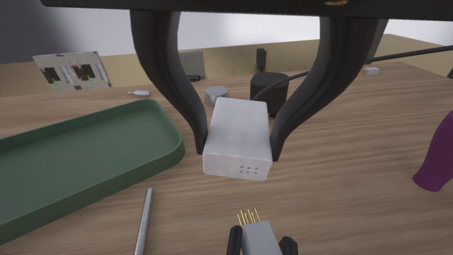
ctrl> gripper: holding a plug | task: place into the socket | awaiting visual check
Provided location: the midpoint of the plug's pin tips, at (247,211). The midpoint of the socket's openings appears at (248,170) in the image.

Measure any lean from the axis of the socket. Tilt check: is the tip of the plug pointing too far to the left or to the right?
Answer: left

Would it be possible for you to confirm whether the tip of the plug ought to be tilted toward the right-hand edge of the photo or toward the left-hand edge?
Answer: It ought to be tilted toward the right-hand edge.

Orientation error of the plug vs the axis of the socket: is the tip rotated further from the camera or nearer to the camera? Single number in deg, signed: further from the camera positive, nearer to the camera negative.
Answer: -3

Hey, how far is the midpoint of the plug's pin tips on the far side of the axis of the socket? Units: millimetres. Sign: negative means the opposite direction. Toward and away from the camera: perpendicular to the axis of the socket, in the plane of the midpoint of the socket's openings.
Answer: 3.9

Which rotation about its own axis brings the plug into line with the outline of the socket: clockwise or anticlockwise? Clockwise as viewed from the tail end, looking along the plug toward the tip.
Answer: Anticlockwise

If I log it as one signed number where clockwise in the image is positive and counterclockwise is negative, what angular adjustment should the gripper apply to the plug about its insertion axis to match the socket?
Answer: -15°
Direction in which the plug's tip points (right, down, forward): [-0.26, -0.66, 0.71]
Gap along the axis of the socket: 18.7 mm
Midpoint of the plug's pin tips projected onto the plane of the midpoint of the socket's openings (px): (247,175)
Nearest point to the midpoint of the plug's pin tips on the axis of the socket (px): (248,207)
